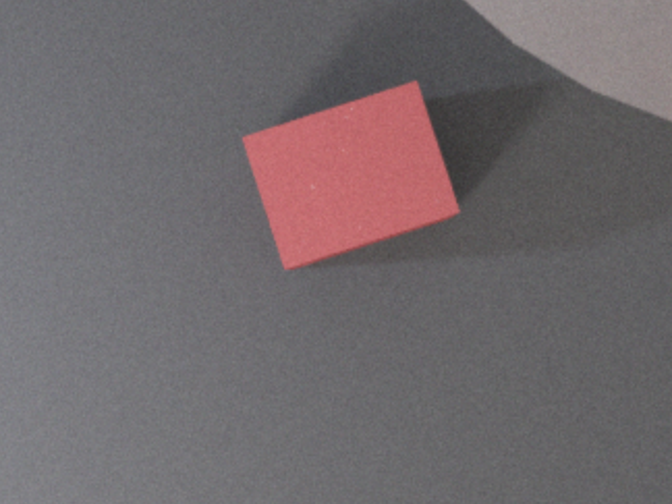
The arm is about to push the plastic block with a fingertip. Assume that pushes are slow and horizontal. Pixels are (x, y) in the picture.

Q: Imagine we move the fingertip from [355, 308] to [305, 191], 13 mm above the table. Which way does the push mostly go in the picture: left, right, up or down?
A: up

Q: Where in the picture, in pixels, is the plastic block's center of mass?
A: [350, 180]

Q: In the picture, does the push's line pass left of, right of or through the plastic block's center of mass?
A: Left of it

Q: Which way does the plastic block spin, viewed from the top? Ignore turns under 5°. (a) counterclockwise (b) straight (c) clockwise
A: c
